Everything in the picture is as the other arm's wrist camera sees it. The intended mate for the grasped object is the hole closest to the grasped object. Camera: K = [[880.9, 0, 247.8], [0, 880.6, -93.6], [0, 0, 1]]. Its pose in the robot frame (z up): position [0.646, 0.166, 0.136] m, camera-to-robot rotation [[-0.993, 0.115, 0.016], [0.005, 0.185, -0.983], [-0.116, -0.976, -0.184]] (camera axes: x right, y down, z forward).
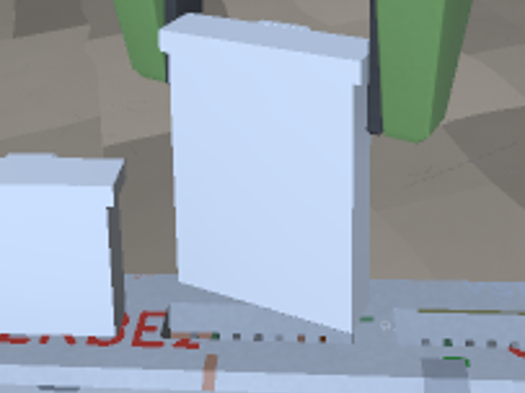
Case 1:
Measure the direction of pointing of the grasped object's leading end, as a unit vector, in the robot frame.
[0.09, -0.02, -1.00]
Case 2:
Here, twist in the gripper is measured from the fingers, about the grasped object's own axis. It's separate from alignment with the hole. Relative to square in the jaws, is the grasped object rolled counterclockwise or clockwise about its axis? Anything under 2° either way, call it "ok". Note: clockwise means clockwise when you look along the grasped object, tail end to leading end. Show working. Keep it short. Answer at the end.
Across its leading end, its midline runs from (190, 271) to (360, 320)
Square in the fingers, that would run from (193, 268) to (358, 324)
So it's rolled about 3° counterclockwise
Answer: counterclockwise
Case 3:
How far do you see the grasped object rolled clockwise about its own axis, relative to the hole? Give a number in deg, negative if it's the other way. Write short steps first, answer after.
Across its leading end, its midline runs from (190, 271) to (360, 320)
Matched to the hole, that would run from (179, 291) to (365, 297)
So it's rolled about 22° clockwise
Answer: 22
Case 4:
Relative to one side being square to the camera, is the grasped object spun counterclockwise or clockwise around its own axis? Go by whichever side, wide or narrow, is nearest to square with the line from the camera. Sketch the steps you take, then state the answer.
Across its leading end, its midline runs from (190, 271) to (360, 320)
Square to the camera, that would run from (178, 295) to (365, 293)
So it's rolled about 26° clockwise
Answer: clockwise
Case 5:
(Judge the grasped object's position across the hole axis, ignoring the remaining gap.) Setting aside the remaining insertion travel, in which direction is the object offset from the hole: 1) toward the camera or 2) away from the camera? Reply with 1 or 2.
1
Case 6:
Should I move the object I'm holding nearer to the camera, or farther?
I should move it farther.
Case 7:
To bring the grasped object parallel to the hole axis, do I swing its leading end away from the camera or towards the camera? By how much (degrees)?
0°
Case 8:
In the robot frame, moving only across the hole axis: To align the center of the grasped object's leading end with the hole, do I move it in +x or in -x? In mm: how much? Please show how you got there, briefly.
Move right ≈ -1.4 mm, along [-1.00, 0.01, -0.09]
Move away from the camera ≈ 1.0 mm, along [-0.01, -1.00, 0.01]
x: -1.4 × -1.0 + 1.0 × -0.01 = 1.4 mm
Answer: 1.4 mm +x
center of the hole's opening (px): (257, 322)
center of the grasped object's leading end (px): (271, 294)
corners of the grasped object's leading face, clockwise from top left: (202, 258), (369, 305), (351, 337), (178, 284)
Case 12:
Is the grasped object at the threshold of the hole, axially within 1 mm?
no
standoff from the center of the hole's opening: 3.5 mm
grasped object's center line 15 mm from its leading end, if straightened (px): (267, 141)
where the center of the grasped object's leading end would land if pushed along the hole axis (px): (272, 329)
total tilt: 1°
